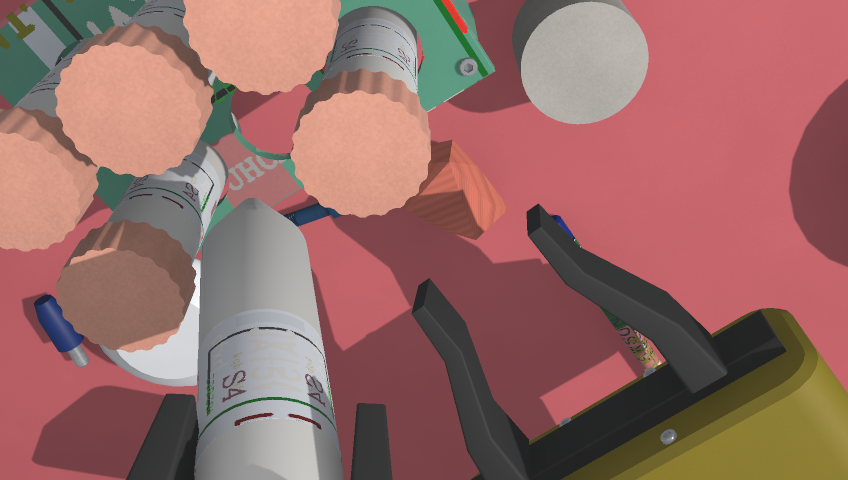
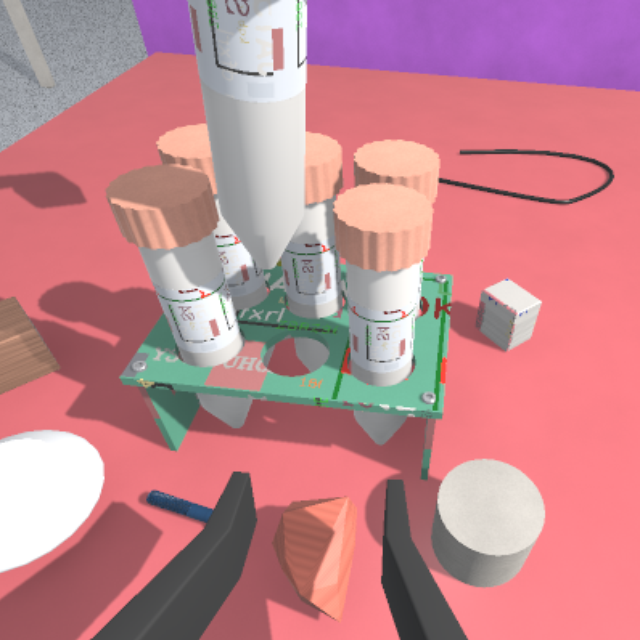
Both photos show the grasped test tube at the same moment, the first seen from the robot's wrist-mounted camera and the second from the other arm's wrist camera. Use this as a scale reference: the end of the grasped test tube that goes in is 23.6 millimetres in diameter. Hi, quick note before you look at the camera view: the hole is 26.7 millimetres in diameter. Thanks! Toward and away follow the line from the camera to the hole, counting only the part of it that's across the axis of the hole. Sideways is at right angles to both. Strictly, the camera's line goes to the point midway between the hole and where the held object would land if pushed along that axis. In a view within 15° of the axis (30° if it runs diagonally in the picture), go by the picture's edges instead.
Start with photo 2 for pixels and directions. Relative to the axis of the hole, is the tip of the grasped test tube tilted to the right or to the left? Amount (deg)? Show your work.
Tip at [266, 263]
50 mm back along its center line: [255, 108]
If it were straight, that would be at [234, 92]
The difference has a component of 18.5 px to the right
At about 4.2 px/mm, that's 18.5 / 4.2 = 4.4 mm
Its rear end leans asin(4.4 / 50) = 5° that way, so its tip points to the left
So: 5° left
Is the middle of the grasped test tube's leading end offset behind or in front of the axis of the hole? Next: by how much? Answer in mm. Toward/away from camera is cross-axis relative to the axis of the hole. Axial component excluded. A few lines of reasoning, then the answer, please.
Photo 2: tip at [266, 263], hole at [295, 351]
Photo 1: tip at [251, 208], hole at [275, 117]
Let g be the gap along the axis, d the offset away from photo 2's camera, and s the offset to the right in photo 2
s ≈ -4.5 mm
In photo 2 it looks 29.6 mm out along the axis: 0.73 g + 0.69 d + 0.01 s = 29.6
In photo 1 it looks 1.9 mm across the axis (right is positive): -0.97 d + 0.22 s = 1.9
Solving: g = 43.4 mm, d = -3.0 mm
So: 3.0 mm in front
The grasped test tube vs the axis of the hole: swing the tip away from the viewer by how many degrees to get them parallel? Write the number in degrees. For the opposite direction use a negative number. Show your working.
If it were straight, the grasped test tube would be seen about 57° from end-on
It's seen about 47° from end-on
Its rear end leans 57 - 47 = 10° toward the viewer, so its tip points away from the viewer
So: -10
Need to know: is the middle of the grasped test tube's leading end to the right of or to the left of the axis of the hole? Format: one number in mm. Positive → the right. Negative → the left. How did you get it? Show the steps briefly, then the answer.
Tip at [266, 263], hole at [295, 351]
Gap along the axis ≈ 43.6 mm
Pushed straight in, it lands at [284, 358]
Its miss has a component of 11.7 px to the left
Scale that way ≈ 2.62 px/mm
Offset = 11.7 / 2.62 = 4.5 mm
So: -4.5
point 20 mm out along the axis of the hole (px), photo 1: [265, 147]
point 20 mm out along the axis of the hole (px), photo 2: [288, 312]
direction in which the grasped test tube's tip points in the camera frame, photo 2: [-0.17, 0.55, 0.82]
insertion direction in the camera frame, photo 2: [-0.04, 0.67, 0.74]
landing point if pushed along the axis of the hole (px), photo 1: [276, 134]
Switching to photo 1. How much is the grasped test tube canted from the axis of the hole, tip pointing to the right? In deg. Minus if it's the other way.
-11
